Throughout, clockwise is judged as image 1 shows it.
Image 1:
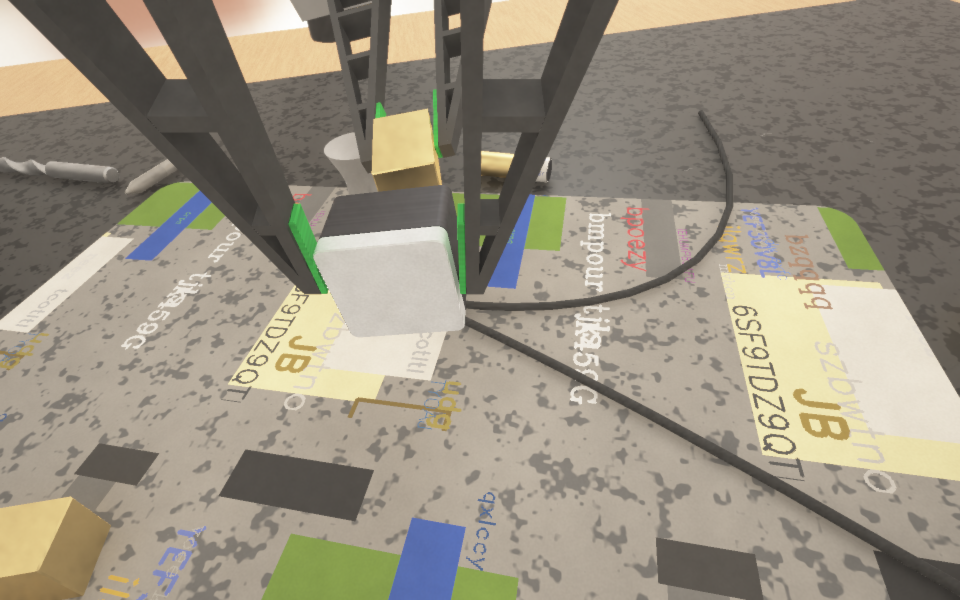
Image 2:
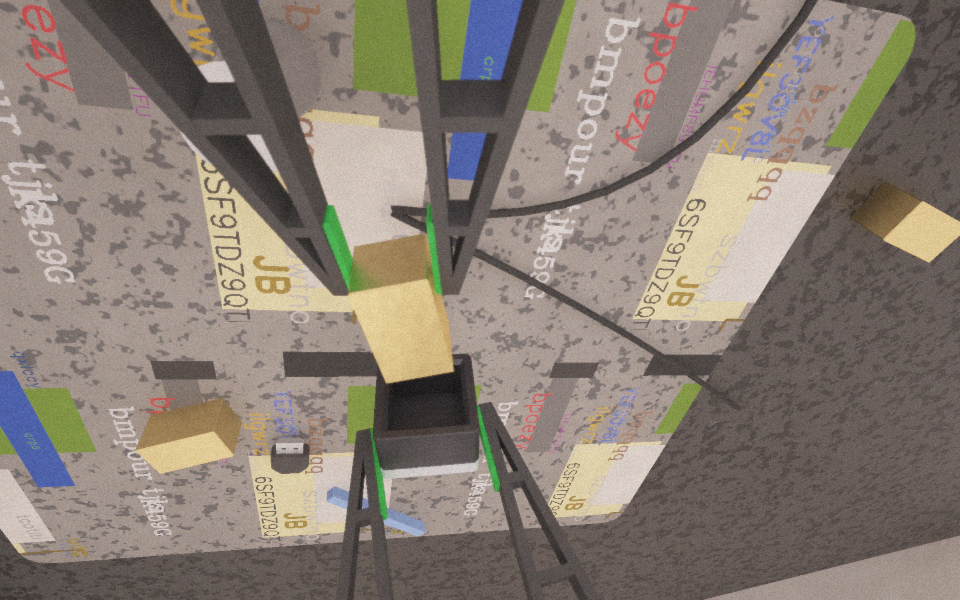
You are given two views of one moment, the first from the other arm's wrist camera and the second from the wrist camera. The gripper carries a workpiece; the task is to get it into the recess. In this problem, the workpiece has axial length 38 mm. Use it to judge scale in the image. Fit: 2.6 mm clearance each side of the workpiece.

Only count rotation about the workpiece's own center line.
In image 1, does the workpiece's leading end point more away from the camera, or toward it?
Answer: Toward
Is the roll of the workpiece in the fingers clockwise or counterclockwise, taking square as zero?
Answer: Clockwise
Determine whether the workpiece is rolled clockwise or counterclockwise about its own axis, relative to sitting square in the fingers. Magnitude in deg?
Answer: Clockwise, 6.0°
